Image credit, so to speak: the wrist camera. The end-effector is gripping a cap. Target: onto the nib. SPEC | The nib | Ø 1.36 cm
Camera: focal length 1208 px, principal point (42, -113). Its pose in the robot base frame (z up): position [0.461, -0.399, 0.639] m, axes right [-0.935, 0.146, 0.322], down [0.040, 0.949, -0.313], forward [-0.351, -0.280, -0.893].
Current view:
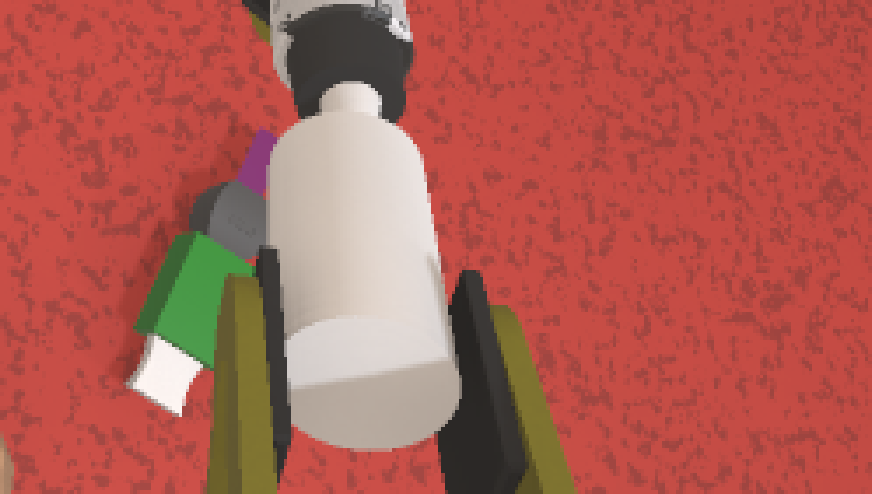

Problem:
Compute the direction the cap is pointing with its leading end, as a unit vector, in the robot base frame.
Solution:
[-0.48, -0.64, -0.59]

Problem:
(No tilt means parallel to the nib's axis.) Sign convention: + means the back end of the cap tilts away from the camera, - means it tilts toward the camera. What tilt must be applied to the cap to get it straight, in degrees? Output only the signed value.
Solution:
+8.1

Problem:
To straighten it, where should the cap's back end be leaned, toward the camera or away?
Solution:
It should be leaned away from the camera.

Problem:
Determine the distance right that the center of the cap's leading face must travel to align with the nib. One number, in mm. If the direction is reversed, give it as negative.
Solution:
1.6

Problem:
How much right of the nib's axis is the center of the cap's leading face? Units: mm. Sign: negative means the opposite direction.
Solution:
-1.6

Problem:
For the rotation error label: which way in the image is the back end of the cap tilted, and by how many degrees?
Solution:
Left, 1.8°

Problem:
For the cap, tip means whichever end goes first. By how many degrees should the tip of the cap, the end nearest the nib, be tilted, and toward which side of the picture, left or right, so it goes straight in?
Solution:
1.8° to the left

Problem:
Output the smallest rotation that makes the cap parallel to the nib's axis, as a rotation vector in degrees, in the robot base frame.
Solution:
[-6, -1, 6]

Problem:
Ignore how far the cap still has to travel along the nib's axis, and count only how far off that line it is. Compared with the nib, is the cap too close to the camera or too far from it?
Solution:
Too close

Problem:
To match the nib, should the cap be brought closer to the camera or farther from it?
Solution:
Farther

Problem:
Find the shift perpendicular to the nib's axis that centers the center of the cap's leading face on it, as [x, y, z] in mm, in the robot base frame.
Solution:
[-1.9, 1.2, -0.2]

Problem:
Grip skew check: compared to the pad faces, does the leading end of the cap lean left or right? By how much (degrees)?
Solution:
right, 4.0°

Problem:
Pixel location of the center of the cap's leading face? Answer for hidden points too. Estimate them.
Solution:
(345, 170)

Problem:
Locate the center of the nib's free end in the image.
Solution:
(355, 135)

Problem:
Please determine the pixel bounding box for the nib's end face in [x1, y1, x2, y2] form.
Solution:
[336, 122, 374, 148]

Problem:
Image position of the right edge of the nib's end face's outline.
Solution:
(374, 134)

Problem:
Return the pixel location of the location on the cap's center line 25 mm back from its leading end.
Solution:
(360, 355)

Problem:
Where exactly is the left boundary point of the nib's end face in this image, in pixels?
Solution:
(336, 137)

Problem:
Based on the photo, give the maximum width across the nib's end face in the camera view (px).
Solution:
38 px

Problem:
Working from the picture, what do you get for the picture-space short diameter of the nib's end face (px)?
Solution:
26 px

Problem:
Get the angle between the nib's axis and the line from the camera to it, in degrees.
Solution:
45.9°

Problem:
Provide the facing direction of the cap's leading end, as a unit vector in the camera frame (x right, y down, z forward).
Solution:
[0.17, -0.44, 0.88]

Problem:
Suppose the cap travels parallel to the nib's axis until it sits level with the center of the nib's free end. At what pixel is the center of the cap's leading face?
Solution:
(339, 126)
